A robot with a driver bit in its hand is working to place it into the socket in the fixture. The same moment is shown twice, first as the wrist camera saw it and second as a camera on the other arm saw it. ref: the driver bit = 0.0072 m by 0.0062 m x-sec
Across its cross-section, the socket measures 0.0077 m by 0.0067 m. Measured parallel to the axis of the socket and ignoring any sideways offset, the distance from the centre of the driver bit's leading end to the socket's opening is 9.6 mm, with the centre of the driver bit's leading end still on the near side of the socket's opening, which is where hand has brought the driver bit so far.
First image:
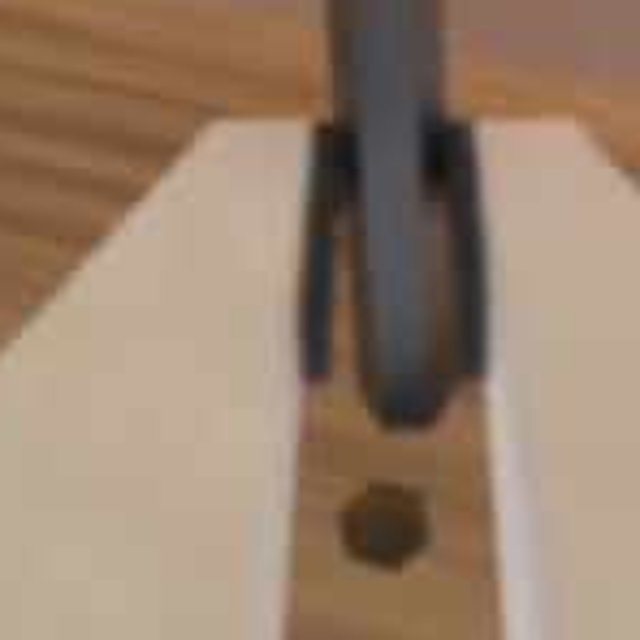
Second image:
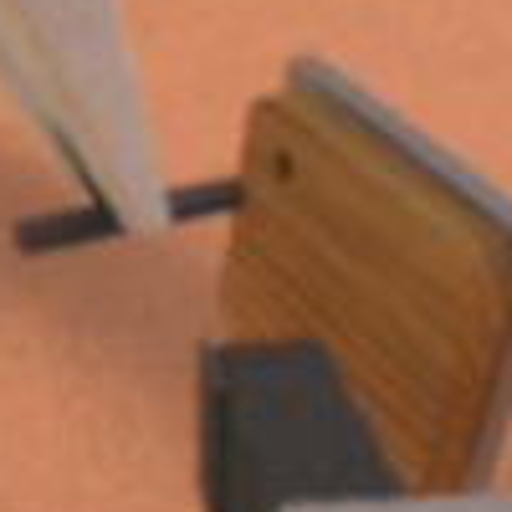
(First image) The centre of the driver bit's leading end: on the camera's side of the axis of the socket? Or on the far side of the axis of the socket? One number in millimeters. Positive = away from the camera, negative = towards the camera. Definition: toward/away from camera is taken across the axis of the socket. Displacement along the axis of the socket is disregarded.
4.2
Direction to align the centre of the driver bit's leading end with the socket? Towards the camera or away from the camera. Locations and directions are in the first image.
towards
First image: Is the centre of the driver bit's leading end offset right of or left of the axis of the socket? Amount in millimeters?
right, 1.9 mm
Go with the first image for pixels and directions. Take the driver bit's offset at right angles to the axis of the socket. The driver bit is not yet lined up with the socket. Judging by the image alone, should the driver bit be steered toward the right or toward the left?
Toward the left
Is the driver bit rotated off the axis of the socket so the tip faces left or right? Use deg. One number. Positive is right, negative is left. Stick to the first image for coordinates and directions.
1
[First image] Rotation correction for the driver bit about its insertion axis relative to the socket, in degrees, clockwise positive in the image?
+18
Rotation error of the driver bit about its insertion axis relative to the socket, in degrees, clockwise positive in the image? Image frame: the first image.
-18
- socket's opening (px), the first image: (384,525)
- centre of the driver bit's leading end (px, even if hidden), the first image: (407,398)
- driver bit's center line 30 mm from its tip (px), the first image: (390,116)
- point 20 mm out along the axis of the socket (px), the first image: (378,362)
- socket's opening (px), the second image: (283,164)
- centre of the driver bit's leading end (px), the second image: (238,191)
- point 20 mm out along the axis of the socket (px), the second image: (197,180)
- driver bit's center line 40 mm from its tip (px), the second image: (56,229)
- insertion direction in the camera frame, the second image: [0.90, -0.19, 0.39]
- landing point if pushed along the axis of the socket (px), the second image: (279,183)
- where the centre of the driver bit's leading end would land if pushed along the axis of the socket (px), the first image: (408,472)
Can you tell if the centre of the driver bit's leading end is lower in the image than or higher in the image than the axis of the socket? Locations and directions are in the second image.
lower
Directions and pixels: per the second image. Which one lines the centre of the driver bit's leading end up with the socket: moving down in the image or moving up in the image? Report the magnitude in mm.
up, 3.6 mm
